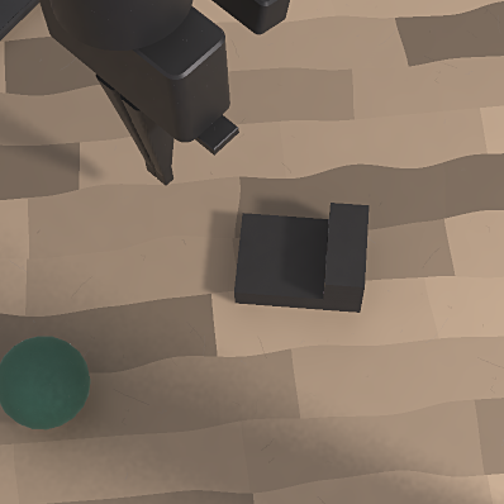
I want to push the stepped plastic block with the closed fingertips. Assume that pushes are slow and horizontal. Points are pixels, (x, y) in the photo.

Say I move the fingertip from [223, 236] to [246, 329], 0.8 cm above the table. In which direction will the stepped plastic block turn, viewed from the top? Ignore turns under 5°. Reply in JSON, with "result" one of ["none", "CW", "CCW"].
{"result": "CCW"}
